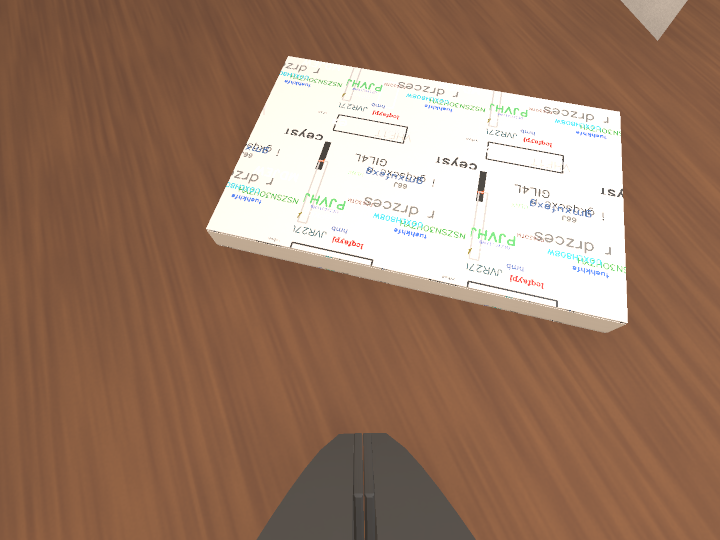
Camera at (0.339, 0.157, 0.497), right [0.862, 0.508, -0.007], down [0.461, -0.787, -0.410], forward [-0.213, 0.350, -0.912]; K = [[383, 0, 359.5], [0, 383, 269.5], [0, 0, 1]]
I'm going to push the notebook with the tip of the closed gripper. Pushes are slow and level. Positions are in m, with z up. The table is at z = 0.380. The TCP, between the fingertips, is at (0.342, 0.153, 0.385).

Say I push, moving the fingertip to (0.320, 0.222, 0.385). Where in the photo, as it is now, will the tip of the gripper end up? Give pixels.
(409, 227)

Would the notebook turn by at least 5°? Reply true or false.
false

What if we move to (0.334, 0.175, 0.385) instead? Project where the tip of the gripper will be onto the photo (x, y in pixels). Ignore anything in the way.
(379, 372)

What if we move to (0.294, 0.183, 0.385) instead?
(280, 283)

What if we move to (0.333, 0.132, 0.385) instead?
(289, 527)
